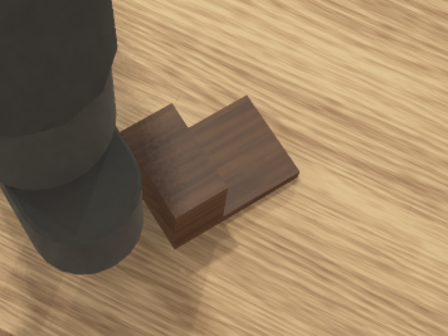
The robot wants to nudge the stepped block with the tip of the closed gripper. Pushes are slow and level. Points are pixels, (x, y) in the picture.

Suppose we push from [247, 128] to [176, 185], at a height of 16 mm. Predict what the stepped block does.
It slides along with almost no turn.

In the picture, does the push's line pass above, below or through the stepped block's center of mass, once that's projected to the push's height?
Through it

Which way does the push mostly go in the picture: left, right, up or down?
left
